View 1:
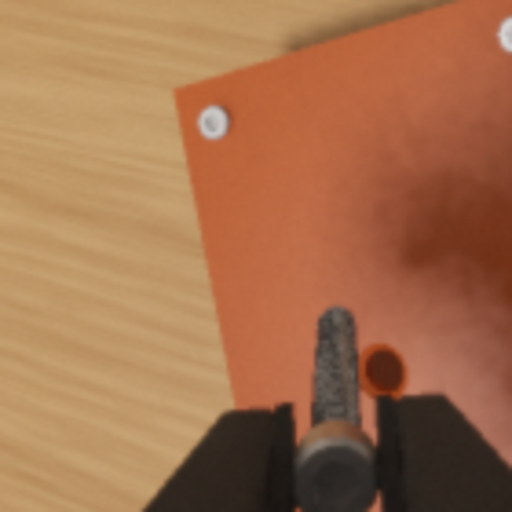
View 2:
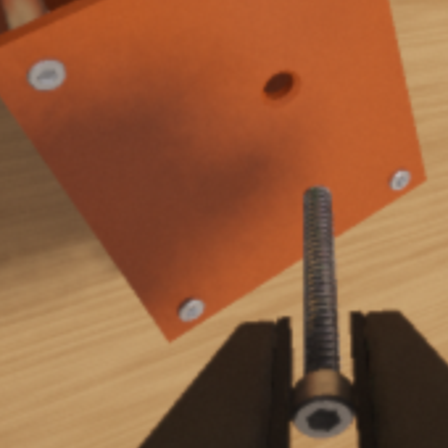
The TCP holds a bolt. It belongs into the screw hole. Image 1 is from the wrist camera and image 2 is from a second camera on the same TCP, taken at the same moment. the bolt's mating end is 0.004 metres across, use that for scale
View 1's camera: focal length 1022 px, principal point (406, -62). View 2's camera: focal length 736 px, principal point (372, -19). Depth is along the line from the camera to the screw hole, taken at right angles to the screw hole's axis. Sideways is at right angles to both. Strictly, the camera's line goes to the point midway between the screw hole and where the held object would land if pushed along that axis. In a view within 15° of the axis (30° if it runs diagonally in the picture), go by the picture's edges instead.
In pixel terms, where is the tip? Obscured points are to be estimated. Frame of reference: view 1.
(336, 324)

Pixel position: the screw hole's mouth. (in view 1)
(381, 372)

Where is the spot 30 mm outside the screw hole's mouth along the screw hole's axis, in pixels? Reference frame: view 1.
(239, 473)

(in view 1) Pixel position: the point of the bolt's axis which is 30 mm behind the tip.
(335, 472)

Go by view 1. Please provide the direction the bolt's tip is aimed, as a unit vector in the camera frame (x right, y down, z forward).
[-0.07, 0.03, 1.00]

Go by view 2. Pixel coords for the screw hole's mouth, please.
(281, 89)

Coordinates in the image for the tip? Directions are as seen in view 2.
(317, 195)

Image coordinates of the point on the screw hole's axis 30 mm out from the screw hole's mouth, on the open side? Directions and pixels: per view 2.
(391, 234)

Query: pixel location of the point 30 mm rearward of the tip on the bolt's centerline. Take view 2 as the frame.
(323, 402)

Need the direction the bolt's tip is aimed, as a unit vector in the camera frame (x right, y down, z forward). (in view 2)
[-0.09, -0.41, 0.91]

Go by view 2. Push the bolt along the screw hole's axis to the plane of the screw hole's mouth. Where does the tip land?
(276, 135)

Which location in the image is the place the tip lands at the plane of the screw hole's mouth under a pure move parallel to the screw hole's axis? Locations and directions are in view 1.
(389, 295)

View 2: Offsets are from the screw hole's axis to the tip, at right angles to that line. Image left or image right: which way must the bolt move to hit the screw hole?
Image right

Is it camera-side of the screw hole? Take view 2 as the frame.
No.

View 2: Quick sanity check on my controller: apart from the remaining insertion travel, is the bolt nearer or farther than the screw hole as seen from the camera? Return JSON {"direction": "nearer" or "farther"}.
{"direction": "farther"}

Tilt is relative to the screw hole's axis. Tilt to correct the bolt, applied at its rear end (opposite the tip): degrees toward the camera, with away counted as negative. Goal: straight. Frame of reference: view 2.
-16.8°

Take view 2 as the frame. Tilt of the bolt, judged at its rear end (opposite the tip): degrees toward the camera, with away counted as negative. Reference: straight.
16.8°

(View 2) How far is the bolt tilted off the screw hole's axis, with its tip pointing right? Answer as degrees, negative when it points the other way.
20.6

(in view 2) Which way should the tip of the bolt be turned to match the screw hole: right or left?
Left

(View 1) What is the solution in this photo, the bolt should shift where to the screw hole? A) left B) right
A
